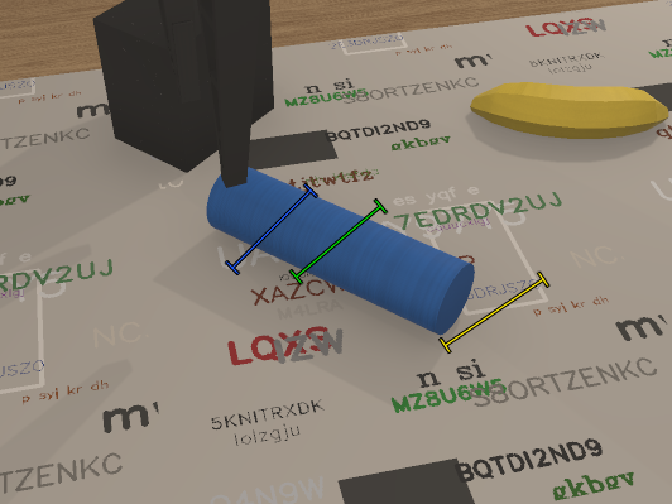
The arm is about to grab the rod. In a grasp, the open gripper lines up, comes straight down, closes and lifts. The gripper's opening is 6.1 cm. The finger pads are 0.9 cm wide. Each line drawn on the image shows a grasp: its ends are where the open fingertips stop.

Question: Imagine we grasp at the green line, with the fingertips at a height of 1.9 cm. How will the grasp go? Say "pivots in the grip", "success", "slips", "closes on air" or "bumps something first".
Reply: success
